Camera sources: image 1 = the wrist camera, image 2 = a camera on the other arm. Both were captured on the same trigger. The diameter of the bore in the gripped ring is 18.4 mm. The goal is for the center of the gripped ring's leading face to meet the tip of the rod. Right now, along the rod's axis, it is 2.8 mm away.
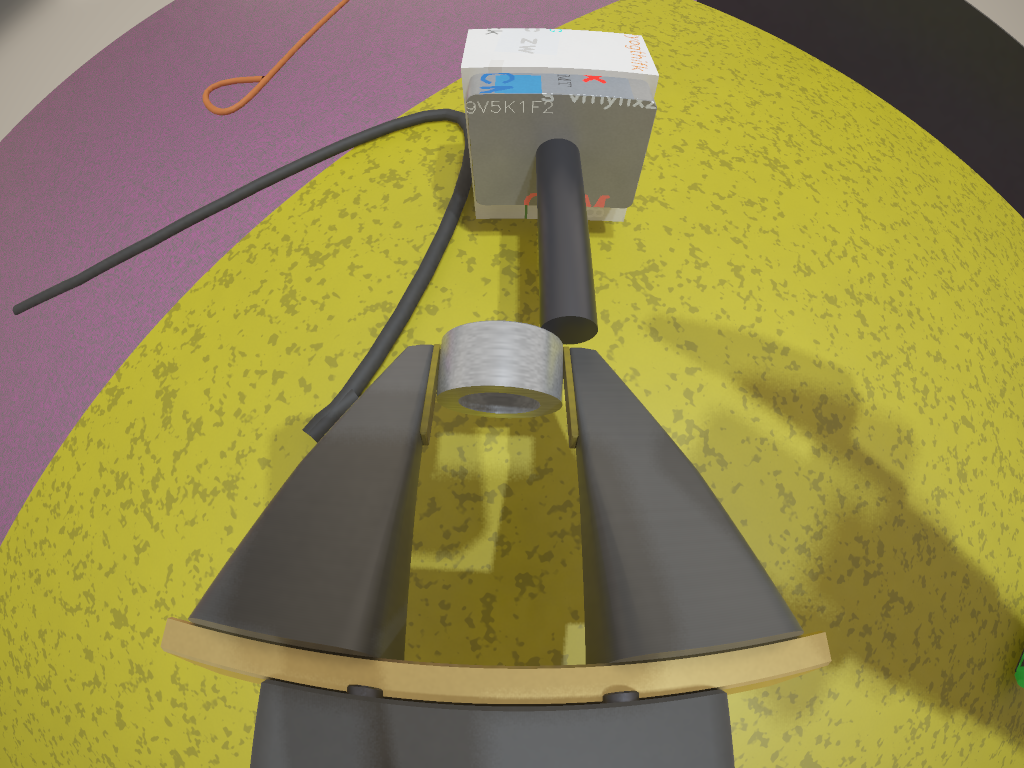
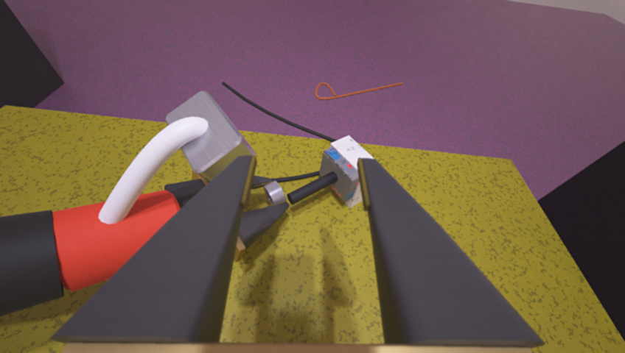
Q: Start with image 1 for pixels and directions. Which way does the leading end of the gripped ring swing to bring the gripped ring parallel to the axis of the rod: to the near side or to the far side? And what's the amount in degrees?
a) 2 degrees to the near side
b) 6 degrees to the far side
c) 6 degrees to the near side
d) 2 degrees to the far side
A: b
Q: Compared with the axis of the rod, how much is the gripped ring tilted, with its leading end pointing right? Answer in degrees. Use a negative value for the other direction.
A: 2
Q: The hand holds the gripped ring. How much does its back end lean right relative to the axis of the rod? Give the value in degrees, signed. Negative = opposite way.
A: -2
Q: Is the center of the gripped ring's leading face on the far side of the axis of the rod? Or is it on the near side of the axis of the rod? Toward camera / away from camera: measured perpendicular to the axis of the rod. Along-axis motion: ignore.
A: Far side
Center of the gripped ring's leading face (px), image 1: (502, 345)
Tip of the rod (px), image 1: (569, 331)
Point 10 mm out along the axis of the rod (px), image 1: (570, 370)
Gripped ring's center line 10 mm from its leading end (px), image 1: (500, 386)
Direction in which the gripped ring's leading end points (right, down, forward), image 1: [0.04, -0.96, 0.29]
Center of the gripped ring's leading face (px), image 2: (280, 191)
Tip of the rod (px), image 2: (290, 199)
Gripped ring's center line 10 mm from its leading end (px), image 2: (272, 195)
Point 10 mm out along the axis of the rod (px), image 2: (282, 203)
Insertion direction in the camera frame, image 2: [0.81, -0.40, 0.43]
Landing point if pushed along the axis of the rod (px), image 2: (282, 190)
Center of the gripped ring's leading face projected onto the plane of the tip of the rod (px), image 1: (502, 334)
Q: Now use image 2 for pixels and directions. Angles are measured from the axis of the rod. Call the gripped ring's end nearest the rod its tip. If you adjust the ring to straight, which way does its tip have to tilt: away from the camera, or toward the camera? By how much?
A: Away from the camera, 6 degrees
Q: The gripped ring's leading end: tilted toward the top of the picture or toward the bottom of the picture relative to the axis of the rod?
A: Up
